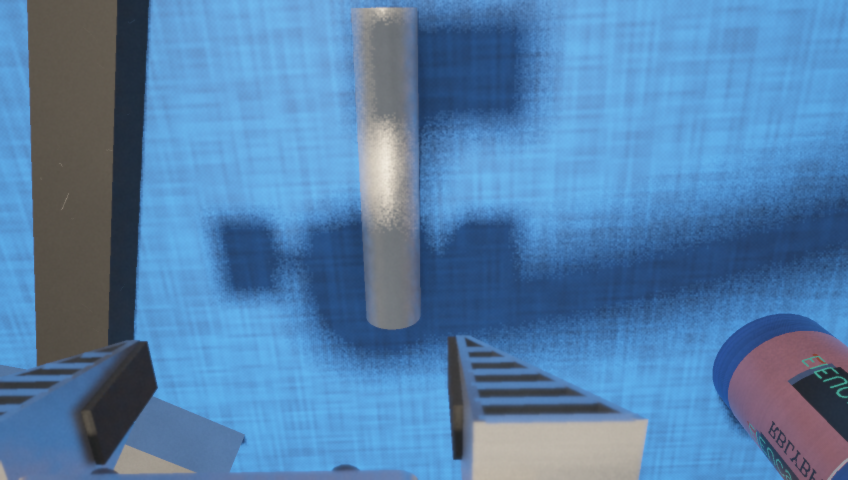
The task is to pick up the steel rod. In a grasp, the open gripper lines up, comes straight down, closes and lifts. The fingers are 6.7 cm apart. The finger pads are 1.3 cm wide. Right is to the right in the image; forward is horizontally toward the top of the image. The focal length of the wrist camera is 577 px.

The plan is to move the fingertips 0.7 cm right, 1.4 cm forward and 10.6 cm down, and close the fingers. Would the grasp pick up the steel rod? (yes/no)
yes

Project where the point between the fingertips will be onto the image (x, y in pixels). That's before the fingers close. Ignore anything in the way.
(367, 176)

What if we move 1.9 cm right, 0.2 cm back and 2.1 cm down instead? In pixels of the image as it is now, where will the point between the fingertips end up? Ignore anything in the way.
(388, 323)

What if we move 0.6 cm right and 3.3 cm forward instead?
(316, 226)

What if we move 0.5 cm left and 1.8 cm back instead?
(284, 426)

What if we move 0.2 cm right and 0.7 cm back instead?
(310, 389)

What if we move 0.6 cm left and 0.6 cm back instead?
(278, 384)

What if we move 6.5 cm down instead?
(338, 250)

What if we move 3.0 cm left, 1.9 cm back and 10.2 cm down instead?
(277, 256)
